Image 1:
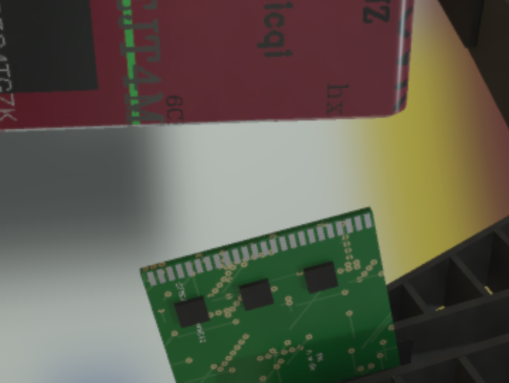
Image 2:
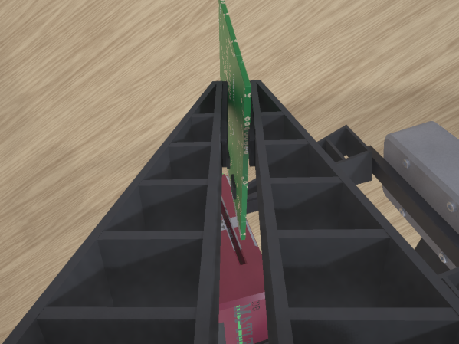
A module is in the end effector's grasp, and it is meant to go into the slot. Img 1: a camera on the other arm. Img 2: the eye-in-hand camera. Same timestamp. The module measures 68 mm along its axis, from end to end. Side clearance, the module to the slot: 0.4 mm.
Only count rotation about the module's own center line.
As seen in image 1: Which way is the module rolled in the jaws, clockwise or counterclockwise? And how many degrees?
8 deg clockwise

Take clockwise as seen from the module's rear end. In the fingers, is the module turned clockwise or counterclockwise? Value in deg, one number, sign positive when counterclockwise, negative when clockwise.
8

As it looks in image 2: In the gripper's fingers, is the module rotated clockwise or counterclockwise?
counterclockwise

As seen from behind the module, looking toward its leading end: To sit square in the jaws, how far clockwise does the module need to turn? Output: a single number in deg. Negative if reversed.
8
